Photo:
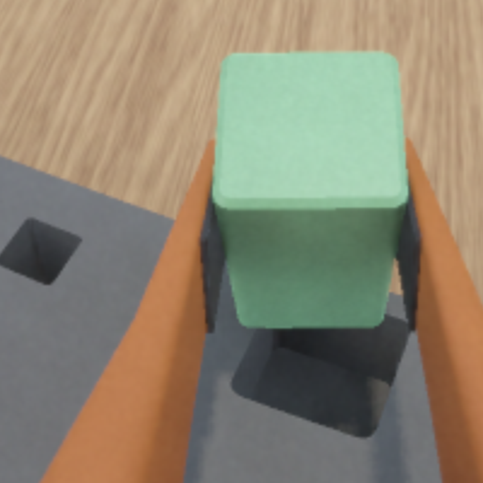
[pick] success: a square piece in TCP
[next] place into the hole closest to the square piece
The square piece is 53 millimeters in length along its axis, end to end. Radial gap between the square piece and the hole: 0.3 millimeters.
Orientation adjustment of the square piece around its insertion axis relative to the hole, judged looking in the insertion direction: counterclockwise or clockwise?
clockwise
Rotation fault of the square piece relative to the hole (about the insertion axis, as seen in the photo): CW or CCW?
CCW
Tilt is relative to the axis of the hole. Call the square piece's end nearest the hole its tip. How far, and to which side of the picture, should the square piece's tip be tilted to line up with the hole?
3° to the left
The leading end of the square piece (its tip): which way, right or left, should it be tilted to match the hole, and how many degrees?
Left, 3°
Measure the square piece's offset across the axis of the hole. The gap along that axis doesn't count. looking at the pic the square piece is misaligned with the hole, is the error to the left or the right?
to the left
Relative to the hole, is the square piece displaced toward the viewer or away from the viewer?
Away from the viewer
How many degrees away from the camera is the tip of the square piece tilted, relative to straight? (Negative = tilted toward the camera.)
14°
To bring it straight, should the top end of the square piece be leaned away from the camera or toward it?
Lean it 14 degrees away from the camera.
